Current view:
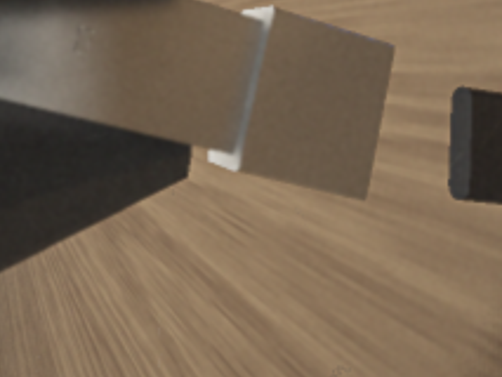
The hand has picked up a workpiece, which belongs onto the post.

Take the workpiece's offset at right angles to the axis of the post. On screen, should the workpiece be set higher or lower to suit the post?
lower
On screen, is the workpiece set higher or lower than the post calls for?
higher
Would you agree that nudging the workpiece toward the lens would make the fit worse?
No
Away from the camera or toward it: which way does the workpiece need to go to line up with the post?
toward
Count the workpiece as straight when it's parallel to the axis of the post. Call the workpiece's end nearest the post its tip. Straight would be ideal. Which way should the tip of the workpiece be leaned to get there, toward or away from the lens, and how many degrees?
Toward the lens, 2°
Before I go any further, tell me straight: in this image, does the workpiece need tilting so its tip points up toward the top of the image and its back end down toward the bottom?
Yes
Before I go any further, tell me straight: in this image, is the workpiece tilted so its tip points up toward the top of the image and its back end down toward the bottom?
No
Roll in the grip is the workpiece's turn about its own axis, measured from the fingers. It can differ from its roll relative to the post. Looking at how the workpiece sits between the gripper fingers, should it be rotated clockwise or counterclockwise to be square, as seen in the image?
Clockwise
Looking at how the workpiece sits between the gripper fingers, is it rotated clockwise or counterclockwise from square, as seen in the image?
Counterclockwise
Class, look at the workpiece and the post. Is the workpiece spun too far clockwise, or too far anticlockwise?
clockwise
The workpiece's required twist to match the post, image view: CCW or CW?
CCW
